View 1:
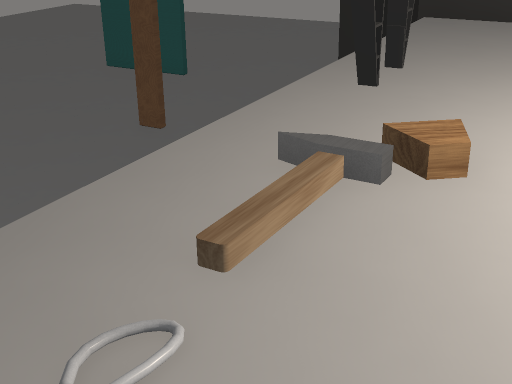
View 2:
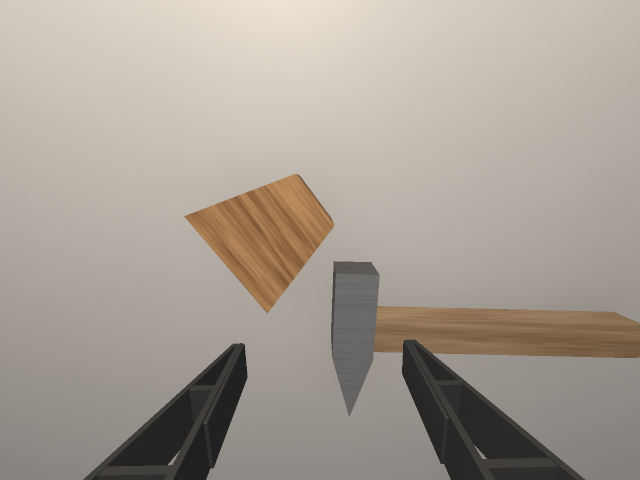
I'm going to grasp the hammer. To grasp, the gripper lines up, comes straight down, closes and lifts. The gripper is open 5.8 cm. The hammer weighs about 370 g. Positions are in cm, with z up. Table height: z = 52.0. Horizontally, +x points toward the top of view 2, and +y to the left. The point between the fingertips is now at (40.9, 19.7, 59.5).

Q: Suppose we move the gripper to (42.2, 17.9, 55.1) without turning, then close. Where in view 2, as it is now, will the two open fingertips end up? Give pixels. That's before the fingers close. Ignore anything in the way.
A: (302, 282) and (412, 280)

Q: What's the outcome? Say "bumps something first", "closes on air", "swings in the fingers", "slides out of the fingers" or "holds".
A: closes on air
